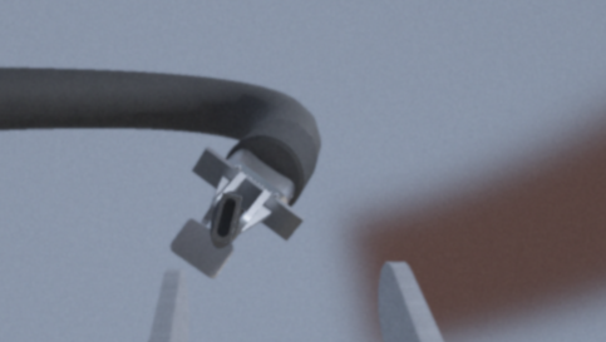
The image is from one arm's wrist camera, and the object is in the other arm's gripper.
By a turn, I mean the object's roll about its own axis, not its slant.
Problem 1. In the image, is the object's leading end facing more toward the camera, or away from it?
toward
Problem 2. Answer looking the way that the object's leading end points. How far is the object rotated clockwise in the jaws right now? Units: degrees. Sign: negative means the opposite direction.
+22.3
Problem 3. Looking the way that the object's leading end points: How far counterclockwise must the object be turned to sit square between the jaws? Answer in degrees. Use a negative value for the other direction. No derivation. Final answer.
+22.3
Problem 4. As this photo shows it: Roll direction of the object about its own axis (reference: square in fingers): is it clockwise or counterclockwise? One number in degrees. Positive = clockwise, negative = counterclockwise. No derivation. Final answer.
-22.3
